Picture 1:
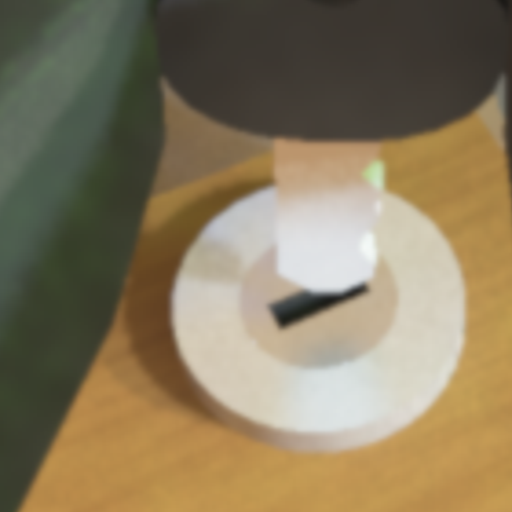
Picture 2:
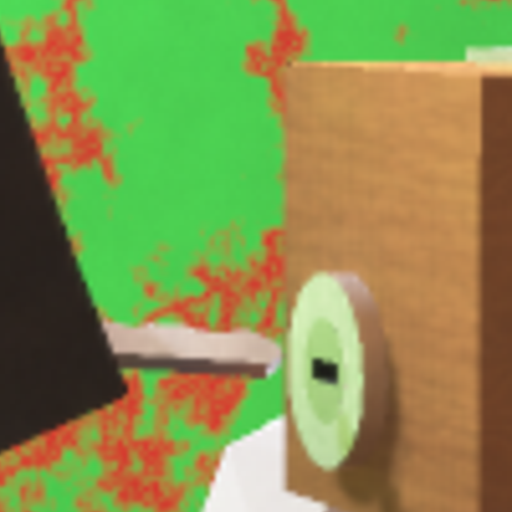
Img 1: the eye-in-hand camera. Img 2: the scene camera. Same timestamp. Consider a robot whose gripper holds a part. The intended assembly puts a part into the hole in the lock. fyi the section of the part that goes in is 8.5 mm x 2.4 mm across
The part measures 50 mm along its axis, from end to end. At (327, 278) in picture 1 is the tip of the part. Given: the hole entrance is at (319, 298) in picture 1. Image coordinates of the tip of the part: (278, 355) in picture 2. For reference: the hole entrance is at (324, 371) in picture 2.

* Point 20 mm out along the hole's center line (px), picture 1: (310, 169)
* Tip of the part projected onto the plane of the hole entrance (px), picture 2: (324, 354)
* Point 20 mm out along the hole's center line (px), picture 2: (185, 376)
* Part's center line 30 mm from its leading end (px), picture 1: (331, 91)

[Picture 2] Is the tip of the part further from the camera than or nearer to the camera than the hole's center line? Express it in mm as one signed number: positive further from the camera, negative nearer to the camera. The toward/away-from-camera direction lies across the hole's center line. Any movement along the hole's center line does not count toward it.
-0.3

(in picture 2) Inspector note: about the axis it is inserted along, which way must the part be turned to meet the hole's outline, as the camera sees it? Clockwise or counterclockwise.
counterclockwise

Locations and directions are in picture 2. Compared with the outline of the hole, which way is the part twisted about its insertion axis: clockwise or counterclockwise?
It's twisted clockwise.

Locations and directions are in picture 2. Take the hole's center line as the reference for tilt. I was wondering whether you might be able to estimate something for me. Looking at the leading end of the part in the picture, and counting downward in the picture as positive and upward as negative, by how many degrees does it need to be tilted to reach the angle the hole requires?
-6°

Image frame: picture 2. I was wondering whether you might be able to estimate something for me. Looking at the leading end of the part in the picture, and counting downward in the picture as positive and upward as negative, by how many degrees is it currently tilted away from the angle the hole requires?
+6°
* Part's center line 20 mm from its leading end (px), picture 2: (139, 345)
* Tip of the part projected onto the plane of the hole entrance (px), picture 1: (329, 318)
